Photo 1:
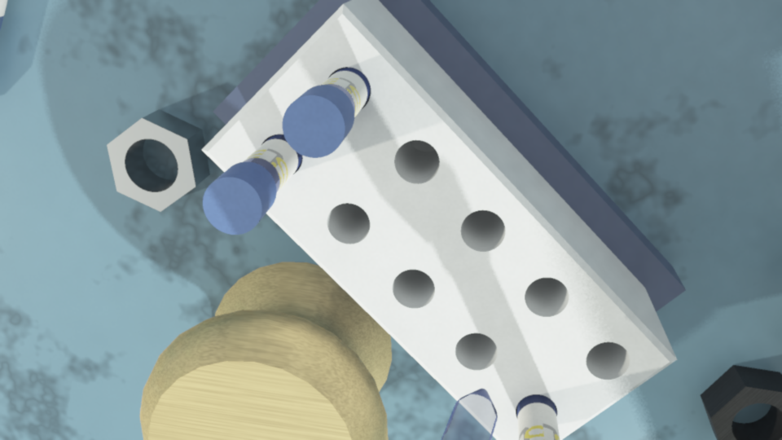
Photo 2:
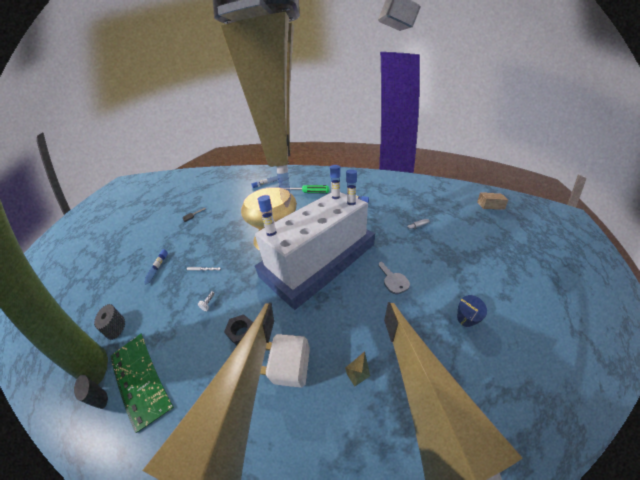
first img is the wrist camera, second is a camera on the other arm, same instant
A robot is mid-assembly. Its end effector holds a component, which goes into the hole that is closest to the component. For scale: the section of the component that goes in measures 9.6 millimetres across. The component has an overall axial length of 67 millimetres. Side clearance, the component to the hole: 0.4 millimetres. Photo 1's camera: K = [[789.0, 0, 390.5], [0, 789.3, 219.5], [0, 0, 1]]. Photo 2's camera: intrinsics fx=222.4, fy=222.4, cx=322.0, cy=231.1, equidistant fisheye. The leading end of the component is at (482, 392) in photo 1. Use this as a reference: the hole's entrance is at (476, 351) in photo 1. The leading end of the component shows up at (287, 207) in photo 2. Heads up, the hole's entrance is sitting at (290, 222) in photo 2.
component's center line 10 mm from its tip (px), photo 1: (474, 417)
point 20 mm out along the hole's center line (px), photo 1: (474, 395)
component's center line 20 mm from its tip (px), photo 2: (284, 186)
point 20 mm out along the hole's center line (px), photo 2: (287, 204)
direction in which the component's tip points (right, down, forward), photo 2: [0.07, 0.90, 0.44]
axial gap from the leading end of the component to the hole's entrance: 19 mm
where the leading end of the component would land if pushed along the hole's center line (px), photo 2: (289, 223)
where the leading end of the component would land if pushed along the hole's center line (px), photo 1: (483, 352)

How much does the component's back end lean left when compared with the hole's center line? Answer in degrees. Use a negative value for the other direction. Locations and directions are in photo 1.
10

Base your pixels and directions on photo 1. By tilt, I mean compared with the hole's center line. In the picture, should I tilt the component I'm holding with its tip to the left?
Yes
